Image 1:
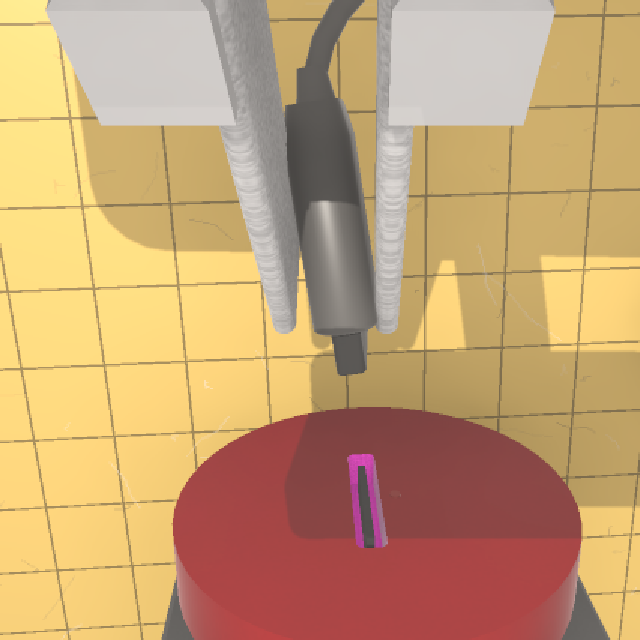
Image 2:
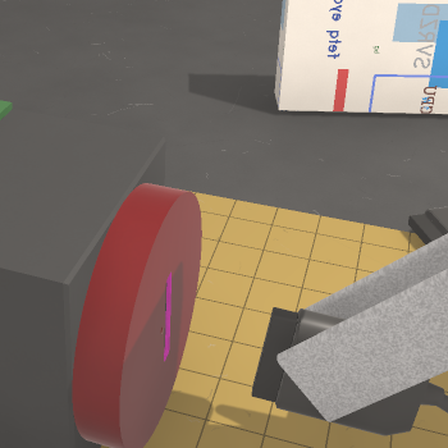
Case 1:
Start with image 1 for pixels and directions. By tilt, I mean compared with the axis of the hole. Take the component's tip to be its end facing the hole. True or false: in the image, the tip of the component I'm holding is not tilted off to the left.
True
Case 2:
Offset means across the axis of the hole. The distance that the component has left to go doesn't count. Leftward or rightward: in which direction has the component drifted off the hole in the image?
Leftward
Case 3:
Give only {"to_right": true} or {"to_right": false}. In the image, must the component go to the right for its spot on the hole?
{"to_right": true}
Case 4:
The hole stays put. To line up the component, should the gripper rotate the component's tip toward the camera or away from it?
Rotate the tip 6.7° away from the camera.
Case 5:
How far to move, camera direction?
6 mm toward the camera.
